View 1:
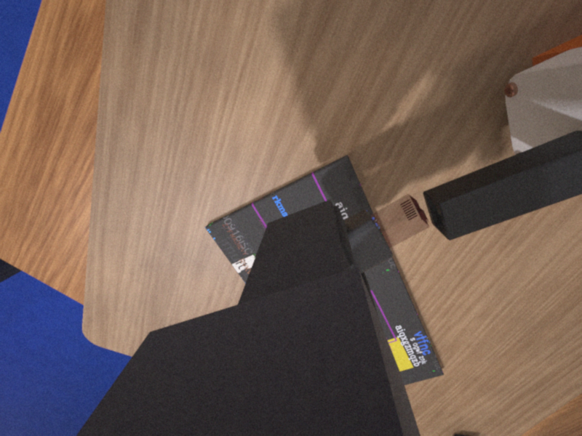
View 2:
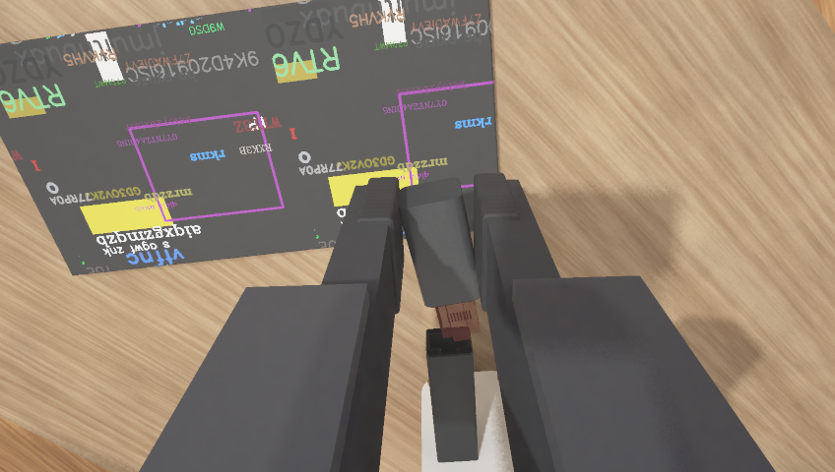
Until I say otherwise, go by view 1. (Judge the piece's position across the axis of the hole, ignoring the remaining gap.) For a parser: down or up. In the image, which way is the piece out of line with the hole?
up
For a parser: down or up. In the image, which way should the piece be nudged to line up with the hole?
down
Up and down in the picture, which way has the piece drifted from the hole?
Up
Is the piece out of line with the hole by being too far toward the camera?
Yes
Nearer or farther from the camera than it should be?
nearer
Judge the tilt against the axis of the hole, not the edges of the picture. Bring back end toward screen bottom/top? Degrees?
Toward screen top, 8°
